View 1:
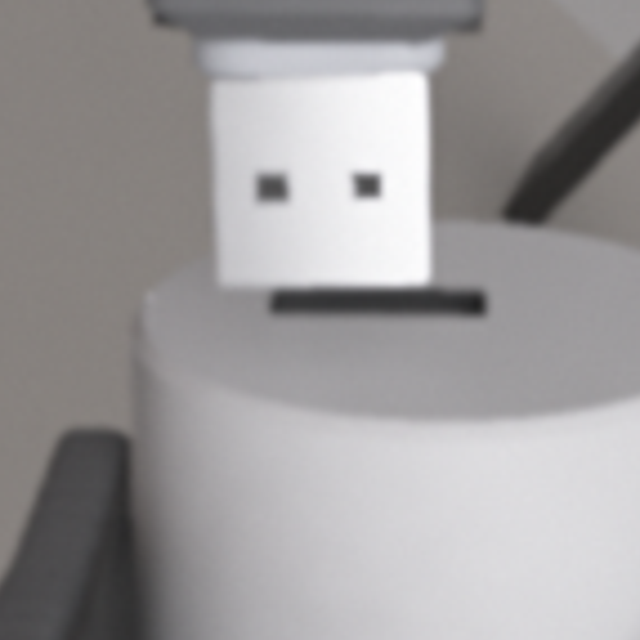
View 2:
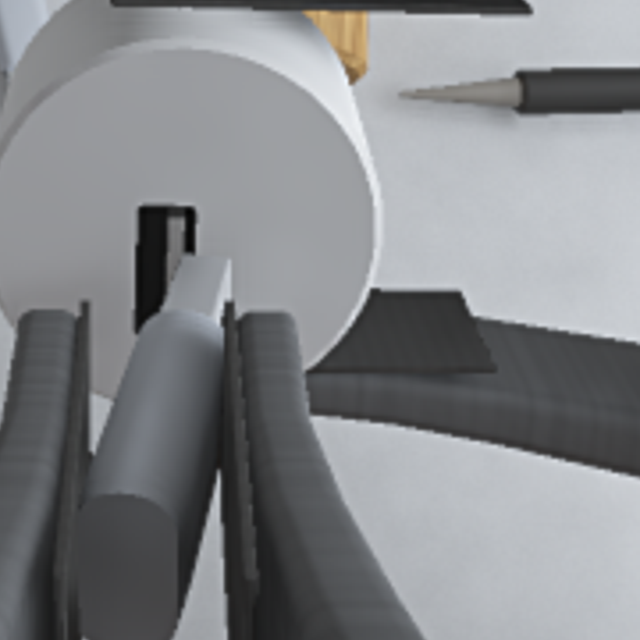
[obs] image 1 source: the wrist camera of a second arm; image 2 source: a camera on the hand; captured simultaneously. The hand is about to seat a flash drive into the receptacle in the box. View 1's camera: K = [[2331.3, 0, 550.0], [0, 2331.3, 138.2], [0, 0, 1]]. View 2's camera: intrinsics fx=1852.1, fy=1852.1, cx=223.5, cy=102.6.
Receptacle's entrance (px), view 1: (378, 301)
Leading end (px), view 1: (323, 280)
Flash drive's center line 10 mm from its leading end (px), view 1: (319, 105)
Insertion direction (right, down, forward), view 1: [-0.03, 0.96, 0.27]
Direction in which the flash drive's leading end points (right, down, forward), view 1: [0.01, 0.99, 0.11]
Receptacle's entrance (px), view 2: (164, 271)
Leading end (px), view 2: (205, 316)
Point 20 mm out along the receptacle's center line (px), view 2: (164, 376)
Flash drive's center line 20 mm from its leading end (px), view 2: (169, 433)
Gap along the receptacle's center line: 2.5 mm
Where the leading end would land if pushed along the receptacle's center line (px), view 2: (204, 304)
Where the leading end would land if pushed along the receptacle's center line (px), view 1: (323, 321)
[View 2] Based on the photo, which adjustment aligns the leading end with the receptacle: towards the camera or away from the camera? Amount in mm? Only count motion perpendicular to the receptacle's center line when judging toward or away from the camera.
3.3 mm towards
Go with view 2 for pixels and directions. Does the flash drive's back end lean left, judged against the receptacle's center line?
Yes
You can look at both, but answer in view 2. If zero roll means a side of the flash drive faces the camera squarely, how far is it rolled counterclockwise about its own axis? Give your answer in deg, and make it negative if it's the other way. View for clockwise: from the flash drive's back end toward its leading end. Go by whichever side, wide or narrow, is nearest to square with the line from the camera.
14
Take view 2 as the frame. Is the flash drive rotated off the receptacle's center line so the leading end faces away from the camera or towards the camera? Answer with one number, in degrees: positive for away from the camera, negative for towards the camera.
-2
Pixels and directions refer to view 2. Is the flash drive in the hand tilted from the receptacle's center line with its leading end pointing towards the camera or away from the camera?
Towards
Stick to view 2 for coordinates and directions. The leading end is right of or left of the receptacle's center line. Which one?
Right
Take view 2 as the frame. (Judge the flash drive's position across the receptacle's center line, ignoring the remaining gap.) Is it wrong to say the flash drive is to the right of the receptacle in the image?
No
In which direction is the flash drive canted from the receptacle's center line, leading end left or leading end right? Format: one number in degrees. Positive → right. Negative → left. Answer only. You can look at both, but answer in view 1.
2
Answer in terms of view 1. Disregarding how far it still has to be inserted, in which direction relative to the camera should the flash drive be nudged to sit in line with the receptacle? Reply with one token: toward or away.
away
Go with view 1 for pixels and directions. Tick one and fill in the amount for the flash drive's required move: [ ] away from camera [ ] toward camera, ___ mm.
Away from camera, 3.5 mm
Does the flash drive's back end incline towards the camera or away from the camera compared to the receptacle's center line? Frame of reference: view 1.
Away
